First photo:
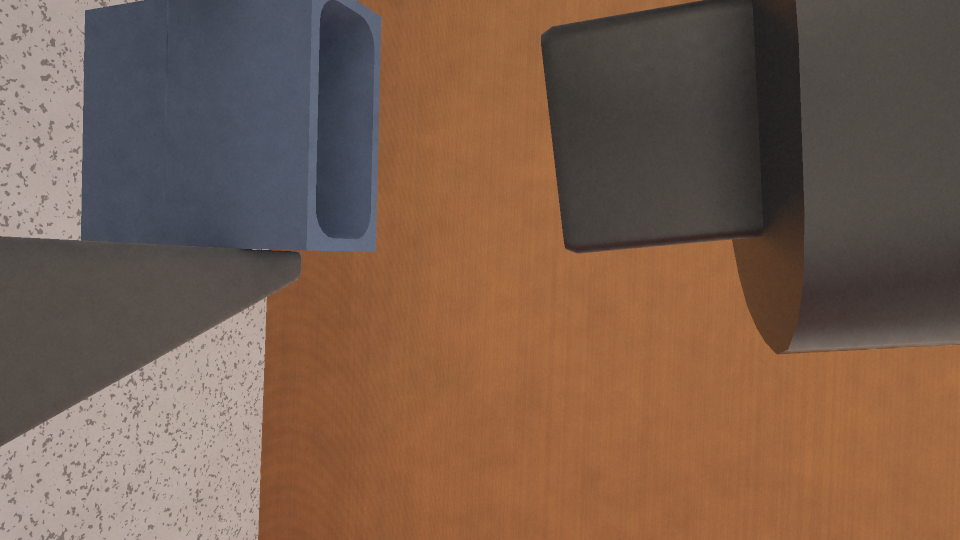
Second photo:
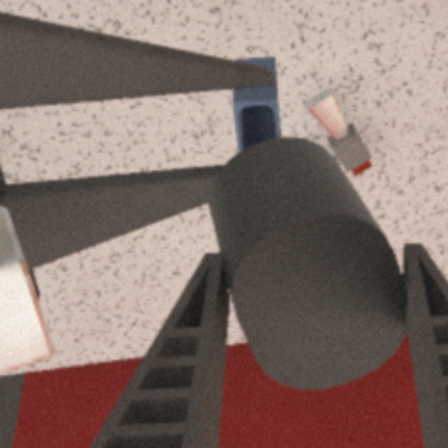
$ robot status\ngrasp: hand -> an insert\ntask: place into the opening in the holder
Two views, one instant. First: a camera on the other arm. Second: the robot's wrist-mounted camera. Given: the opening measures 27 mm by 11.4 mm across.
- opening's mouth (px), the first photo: (347, 123)
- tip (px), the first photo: (555, 143)
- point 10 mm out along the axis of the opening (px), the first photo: (423, 119)
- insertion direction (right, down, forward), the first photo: [-0.92, -0.03, 0.39]
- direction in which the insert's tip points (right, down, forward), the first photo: [-0.97, 0.09, 0.23]
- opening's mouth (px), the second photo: (259, 143)
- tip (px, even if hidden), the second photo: (273, 189)
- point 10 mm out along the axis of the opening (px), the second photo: (259, 159)
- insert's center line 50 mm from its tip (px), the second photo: (307, 268)
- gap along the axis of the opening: 24.3 mm
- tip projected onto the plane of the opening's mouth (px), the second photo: (271, 150)
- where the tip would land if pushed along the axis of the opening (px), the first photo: (363, 151)

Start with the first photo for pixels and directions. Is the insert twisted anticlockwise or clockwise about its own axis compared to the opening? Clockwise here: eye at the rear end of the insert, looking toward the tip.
anticlockwise

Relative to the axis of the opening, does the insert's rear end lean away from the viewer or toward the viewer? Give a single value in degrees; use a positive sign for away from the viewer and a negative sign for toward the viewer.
10

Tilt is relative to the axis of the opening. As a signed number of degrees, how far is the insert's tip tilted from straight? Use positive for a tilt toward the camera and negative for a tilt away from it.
+10°

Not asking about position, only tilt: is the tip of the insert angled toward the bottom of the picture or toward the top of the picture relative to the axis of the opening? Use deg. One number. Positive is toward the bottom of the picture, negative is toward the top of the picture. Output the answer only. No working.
5

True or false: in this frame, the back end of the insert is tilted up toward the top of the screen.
True

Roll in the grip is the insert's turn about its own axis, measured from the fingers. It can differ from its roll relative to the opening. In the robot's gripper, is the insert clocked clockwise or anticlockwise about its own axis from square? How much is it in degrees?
anticlockwise, 15°

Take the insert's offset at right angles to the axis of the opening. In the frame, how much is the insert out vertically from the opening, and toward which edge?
3.4 mm, toward the bottom edge

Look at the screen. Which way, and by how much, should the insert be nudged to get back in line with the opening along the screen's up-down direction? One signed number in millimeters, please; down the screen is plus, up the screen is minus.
-3.4 mm

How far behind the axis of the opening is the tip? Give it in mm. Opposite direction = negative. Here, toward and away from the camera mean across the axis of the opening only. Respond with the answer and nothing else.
3.2

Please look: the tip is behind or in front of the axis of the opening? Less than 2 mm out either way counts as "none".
behind
